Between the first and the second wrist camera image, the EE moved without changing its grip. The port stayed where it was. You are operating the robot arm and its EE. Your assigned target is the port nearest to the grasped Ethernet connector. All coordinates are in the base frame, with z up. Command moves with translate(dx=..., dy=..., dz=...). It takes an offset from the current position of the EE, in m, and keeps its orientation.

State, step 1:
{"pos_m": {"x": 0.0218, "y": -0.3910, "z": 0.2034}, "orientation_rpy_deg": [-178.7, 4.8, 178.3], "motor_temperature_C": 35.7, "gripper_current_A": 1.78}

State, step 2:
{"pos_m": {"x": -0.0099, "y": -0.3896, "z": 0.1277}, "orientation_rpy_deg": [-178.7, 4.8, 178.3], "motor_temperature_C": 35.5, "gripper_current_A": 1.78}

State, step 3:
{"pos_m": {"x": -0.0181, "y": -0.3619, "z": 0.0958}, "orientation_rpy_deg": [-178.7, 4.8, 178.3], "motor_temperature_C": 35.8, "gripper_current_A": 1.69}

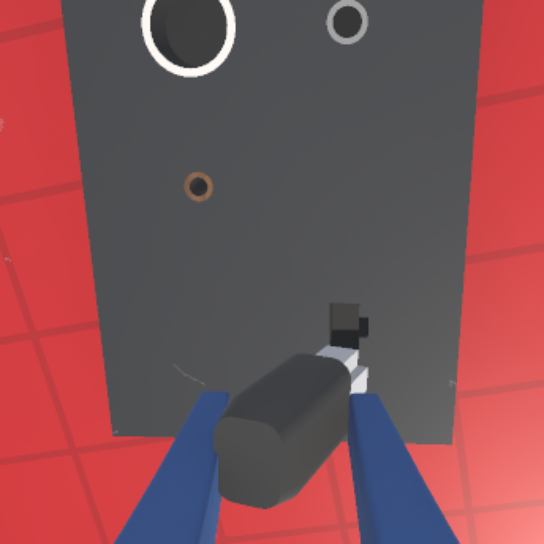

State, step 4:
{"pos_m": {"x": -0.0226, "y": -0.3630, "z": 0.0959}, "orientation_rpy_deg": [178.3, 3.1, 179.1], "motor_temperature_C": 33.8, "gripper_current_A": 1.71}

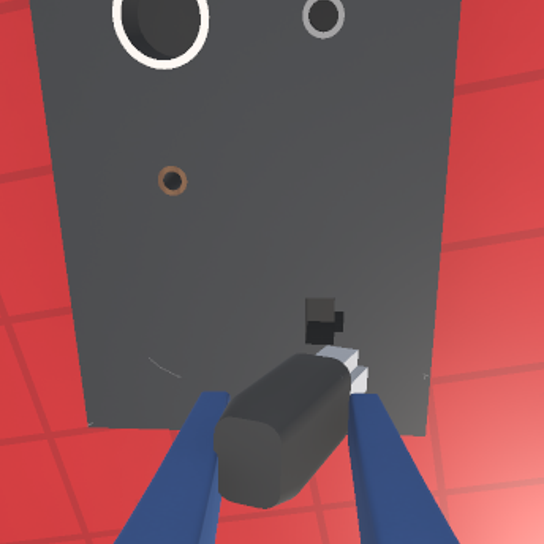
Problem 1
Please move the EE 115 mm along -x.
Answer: translate(dx=-0.1150, dy=0.0000, dz=0.0000)
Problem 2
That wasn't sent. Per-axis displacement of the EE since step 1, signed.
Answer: {"x": -0.0444, "y": 0.0280, "z": -0.1075}
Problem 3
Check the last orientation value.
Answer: [178.3, 3.1, 179.1]
